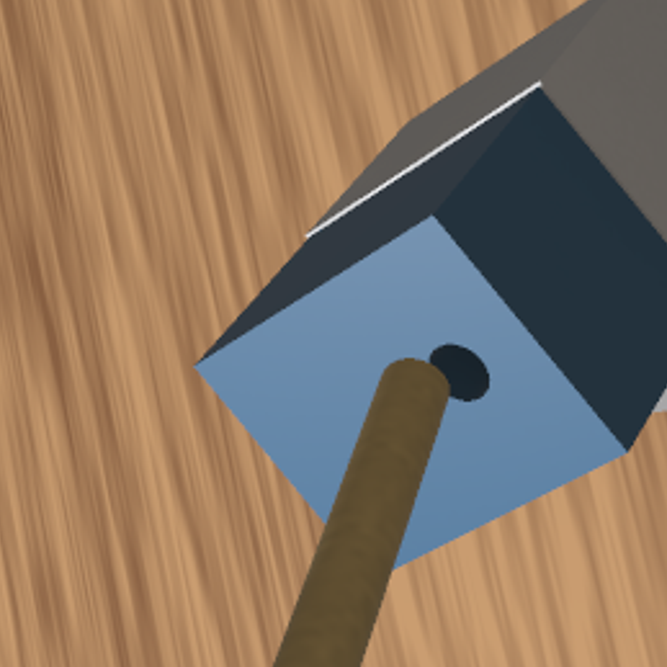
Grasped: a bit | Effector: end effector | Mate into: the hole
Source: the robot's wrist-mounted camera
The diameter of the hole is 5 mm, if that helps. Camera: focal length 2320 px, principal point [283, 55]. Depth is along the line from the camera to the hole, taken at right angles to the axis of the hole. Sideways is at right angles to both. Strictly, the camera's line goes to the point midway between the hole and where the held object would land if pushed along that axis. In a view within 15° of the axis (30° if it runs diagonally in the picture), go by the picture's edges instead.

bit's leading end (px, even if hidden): [416, 382]
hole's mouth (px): [458, 372]
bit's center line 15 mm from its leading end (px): [364, 530]
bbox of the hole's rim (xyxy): [428, 344, 489, 401]
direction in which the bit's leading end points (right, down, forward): [0.26, -0.49, 0.83]
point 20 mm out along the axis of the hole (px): [341, 534]
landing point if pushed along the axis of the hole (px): [495, 278]
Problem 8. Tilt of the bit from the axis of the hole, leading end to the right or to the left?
left
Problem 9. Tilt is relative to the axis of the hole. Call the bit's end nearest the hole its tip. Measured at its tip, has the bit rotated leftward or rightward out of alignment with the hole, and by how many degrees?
Leftward, 11°
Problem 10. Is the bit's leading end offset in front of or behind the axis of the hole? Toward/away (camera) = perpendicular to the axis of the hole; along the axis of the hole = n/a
in front
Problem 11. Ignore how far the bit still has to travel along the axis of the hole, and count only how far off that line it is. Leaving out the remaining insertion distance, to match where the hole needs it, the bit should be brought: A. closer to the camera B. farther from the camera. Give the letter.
B
